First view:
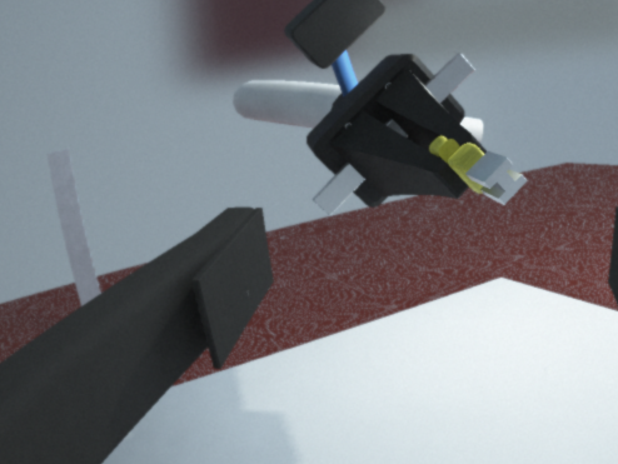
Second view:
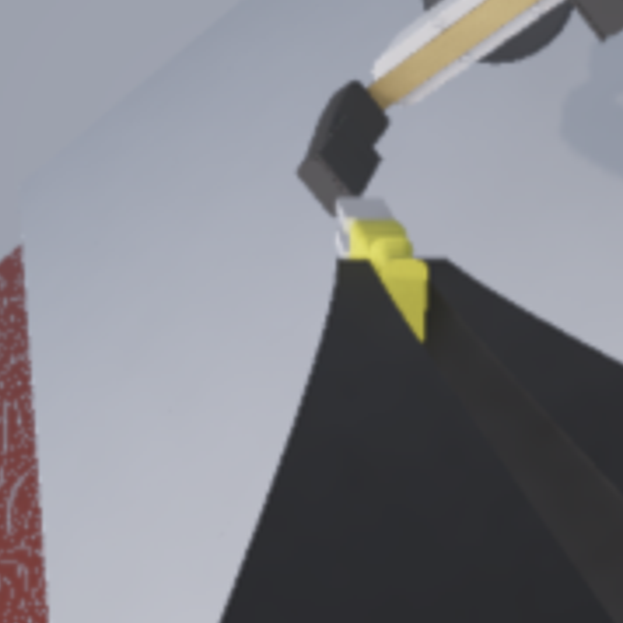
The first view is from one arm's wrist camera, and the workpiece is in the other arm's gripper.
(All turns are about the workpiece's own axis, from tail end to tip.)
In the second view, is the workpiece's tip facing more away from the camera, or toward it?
away
